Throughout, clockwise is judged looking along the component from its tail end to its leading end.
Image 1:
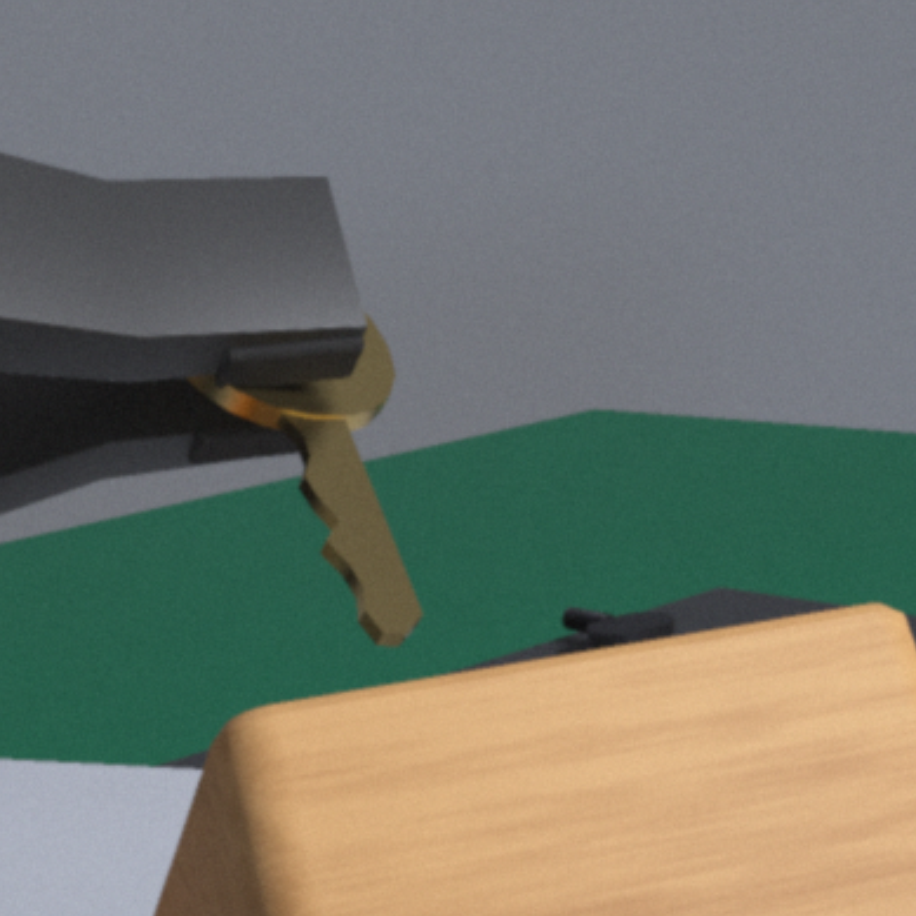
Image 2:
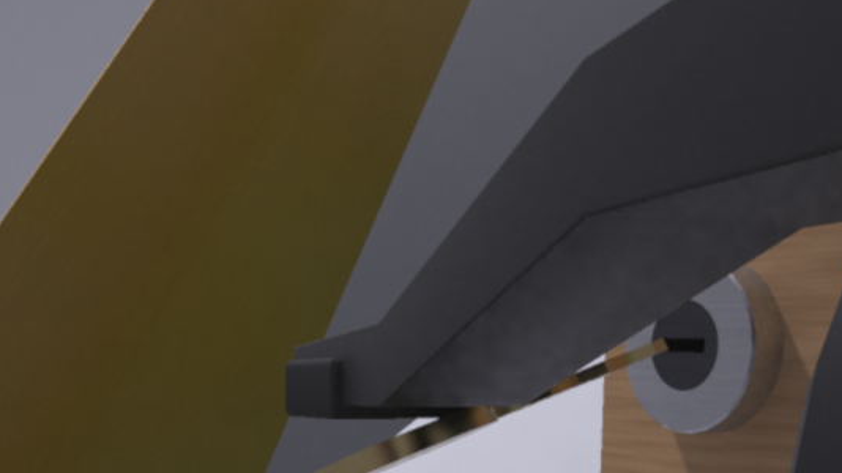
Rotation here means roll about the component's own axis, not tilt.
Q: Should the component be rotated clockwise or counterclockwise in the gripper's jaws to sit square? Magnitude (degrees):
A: 15° clockwise
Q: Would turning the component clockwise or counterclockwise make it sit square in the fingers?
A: Clockwise
